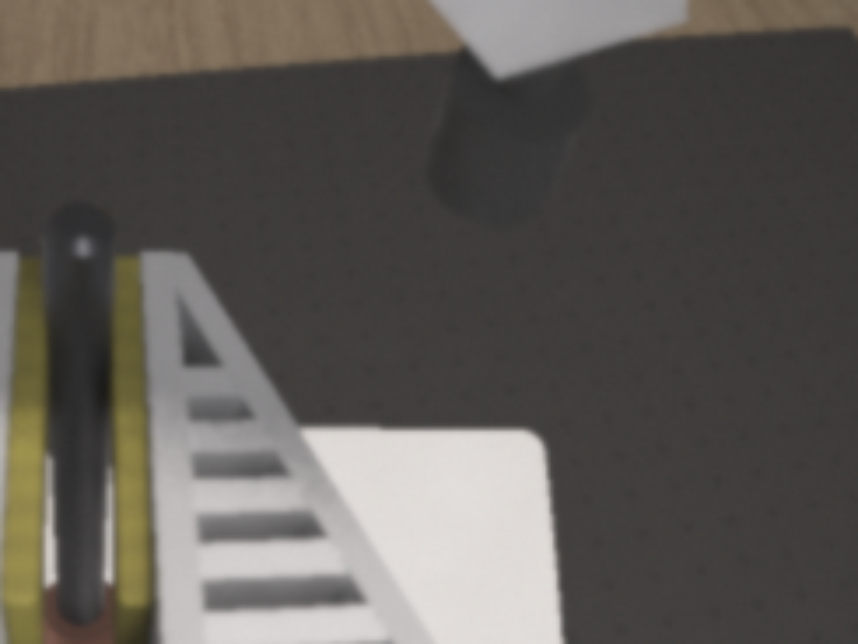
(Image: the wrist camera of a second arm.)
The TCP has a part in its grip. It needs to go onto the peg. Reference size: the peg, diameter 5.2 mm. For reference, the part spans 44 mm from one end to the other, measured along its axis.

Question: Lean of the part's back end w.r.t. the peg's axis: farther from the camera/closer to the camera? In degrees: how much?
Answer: Closer, 11 degrees
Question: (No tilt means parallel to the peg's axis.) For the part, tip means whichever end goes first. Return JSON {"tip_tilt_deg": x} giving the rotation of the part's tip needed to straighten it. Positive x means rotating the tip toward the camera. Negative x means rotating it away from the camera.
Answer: {"tip_tilt_deg": 11}
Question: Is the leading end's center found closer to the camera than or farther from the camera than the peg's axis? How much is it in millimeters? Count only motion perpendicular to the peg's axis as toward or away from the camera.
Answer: Farther, 8.7 mm
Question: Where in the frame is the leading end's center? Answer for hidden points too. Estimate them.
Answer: (488, 174)
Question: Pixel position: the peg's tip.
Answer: (78, 220)
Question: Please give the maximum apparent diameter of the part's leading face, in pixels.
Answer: 132 px
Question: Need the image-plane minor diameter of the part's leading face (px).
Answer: 102 px
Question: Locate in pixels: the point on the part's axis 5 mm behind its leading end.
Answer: (505, 129)
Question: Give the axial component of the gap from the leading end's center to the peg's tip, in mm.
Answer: 2.6 mm
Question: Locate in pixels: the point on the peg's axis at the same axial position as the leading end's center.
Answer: (78, 192)
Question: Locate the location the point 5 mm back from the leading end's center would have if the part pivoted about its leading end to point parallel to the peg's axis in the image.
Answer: (505, 119)
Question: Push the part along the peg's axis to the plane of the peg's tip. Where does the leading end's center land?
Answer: (480, 200)
